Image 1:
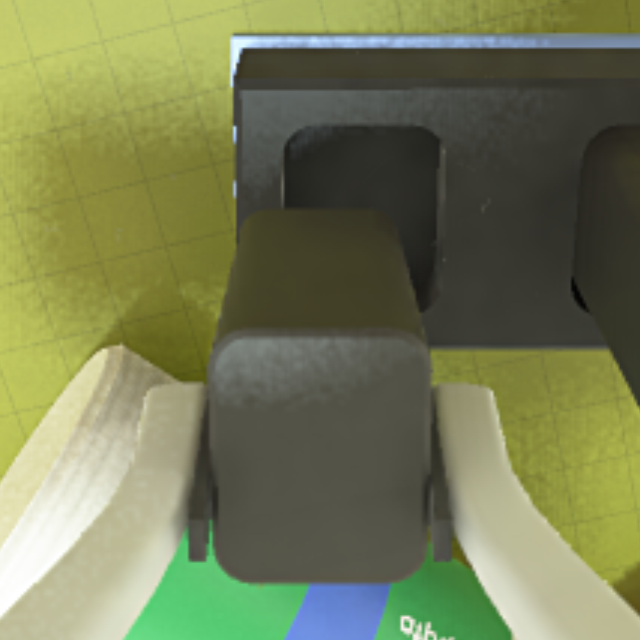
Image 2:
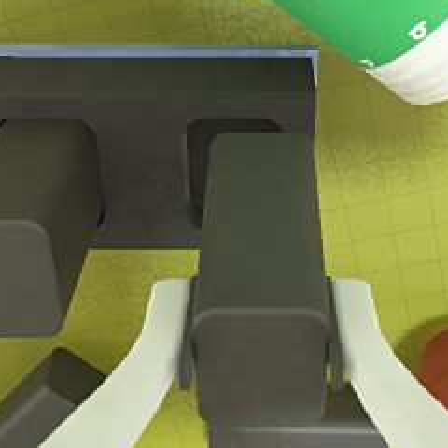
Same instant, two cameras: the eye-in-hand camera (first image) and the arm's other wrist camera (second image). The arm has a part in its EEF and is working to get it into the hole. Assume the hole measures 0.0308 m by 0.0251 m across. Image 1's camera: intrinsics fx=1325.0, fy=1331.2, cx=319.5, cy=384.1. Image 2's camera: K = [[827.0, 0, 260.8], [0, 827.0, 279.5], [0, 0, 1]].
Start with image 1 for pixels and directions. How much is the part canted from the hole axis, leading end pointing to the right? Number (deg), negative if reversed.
0
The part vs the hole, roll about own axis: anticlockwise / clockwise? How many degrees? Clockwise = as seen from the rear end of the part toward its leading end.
0°
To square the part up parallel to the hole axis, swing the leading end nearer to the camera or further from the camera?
nearer
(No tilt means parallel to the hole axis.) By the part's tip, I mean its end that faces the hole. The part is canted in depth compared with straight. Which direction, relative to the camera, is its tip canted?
Away from the camera
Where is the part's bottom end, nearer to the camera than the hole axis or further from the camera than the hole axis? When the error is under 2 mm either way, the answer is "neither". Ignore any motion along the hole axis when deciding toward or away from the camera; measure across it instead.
further
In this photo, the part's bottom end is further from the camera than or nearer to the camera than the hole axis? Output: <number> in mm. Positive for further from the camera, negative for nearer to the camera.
+6.1
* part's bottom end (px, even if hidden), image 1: (318, 304)
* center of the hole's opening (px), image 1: (362, 223)
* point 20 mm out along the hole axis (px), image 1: (367, 267)
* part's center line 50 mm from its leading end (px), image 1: (320, 431)
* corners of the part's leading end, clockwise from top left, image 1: (243, 212), (393, 212), (390, 392), (247, 393)
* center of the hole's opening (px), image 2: (234, 177)
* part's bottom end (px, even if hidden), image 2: (262, 186)
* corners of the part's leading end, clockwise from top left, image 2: (212, 133), (311, 133), (307, 235), (217, 235)
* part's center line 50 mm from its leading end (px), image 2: (261, 337)
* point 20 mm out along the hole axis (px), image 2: (232, 216)
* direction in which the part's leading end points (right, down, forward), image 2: [0.00, -0.63, 0.78]
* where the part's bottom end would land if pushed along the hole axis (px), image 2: (262, 153)
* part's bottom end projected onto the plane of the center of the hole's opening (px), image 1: (318, 264)
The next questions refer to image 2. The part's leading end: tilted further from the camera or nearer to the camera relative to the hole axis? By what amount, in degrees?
nearer, 5°
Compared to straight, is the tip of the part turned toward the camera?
Yes
